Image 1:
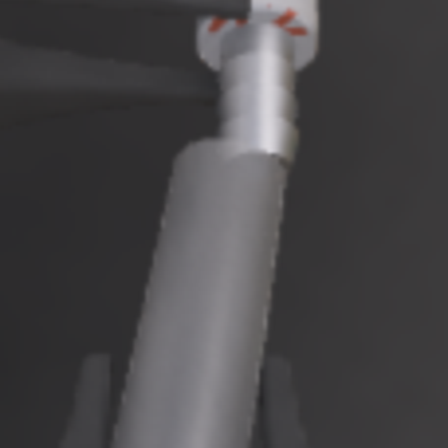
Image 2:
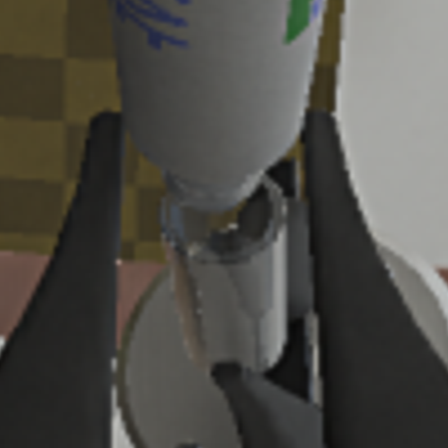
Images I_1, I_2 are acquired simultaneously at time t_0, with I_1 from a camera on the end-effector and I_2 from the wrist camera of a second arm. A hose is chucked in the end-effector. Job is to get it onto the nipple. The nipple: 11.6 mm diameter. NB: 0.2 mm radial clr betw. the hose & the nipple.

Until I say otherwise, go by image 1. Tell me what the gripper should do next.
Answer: Tilt the hose's rear end 7° right and 4° away from the camera, pivoting on its leading end. Move the hose 3.7 mm right and 1.5 mm away from the camera. Then push it straight on.
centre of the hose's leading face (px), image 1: [230, 169]
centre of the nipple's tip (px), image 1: [257, 168]
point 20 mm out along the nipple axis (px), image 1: [256, 304]
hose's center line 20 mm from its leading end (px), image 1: [207, 302]
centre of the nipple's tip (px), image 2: [210, 180]
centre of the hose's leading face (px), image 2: [222, 210]
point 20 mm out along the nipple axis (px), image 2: [208, 233]
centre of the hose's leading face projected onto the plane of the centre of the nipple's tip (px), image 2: [222, 207]
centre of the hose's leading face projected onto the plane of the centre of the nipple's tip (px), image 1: [230, 163]
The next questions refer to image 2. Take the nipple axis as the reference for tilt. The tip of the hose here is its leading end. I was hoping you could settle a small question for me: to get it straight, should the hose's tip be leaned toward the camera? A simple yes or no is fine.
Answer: Yes
